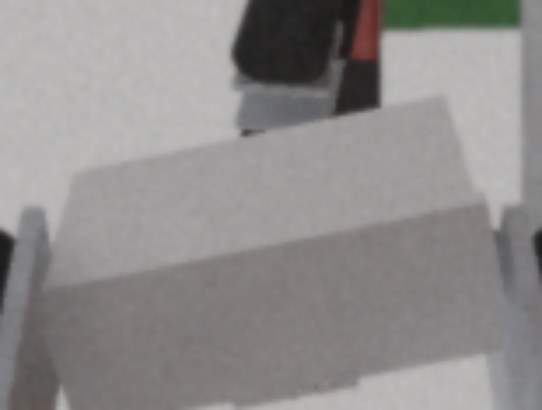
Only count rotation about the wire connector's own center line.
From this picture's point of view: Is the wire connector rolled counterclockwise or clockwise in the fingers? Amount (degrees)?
counterclockwise, 13 degrees

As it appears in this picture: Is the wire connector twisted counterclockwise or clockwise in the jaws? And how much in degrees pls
counterclockwise, 13 degrees

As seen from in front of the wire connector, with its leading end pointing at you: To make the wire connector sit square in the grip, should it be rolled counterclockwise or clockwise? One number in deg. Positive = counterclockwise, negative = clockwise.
13

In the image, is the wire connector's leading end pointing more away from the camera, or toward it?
away

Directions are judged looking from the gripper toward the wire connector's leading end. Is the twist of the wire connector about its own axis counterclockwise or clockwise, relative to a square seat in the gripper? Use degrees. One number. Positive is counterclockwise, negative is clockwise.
13
